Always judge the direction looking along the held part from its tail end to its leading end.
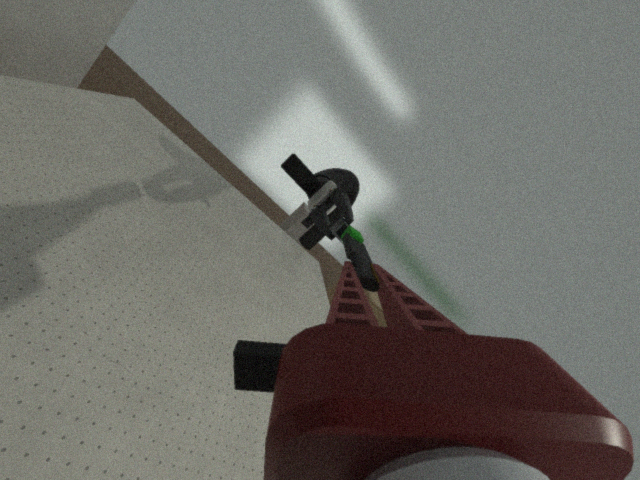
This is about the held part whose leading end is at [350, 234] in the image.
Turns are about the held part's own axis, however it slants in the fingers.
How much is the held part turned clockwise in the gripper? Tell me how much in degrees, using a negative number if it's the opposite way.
28
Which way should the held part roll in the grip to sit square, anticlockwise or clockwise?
Anticlockwise
